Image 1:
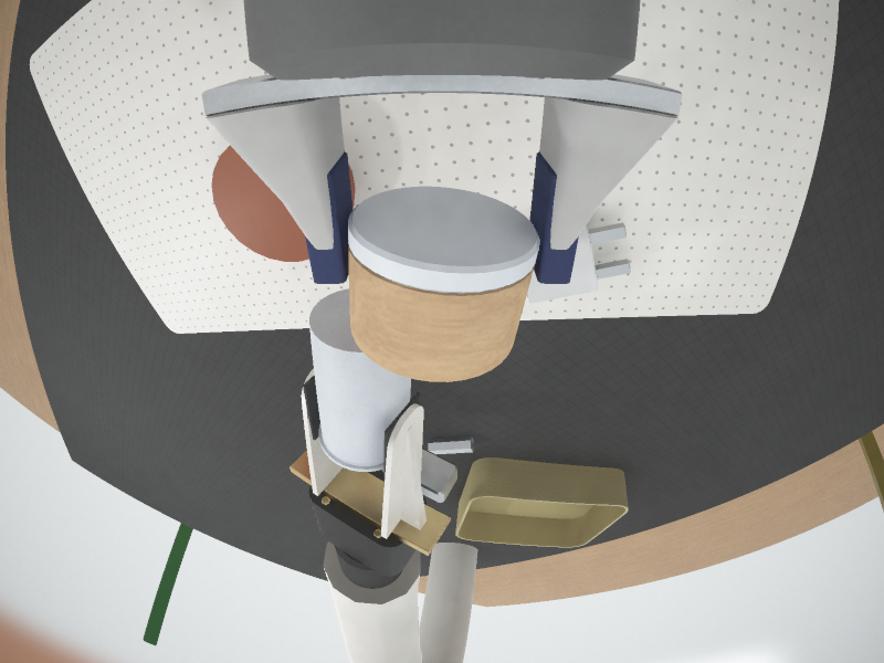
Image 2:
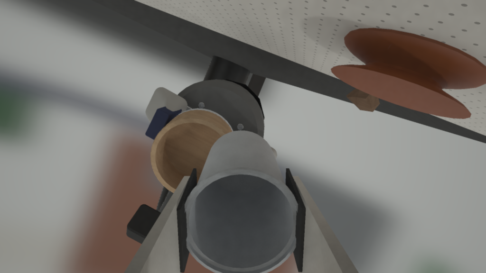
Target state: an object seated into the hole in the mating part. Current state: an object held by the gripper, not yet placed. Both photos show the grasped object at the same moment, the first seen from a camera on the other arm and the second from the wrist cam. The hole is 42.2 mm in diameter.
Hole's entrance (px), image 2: [192, 159]
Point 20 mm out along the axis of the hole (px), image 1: [427, 371]
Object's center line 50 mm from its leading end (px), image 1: [364, 413]
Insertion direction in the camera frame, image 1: [0.10, -0.77, -0.63]
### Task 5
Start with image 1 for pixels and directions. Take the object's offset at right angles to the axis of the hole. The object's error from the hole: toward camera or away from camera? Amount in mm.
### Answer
Away from camera, 15.8 mm.
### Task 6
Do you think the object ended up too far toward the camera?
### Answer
No
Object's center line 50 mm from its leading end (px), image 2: [241, 207]
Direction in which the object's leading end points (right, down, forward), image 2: [-0.01, -0.25, 0.97]
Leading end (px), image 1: [361, 316]
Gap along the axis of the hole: 11.2 mm
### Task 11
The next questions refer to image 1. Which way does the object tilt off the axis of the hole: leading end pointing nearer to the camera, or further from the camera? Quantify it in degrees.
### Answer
Further, 1°
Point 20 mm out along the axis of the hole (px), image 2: [187, 171]
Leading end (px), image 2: [241, 162]
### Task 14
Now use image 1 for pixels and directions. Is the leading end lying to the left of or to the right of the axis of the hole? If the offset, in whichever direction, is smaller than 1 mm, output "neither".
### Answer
Left
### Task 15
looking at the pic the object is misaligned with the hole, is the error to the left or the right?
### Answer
to the left
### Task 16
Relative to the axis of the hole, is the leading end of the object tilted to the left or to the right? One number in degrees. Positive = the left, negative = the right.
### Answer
0
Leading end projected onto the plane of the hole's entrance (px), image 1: [361, 289]
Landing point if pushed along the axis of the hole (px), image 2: [241, 156]
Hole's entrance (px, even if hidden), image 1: [433, 323]
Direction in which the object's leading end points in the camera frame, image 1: [0.11, -0.77, -0.63]
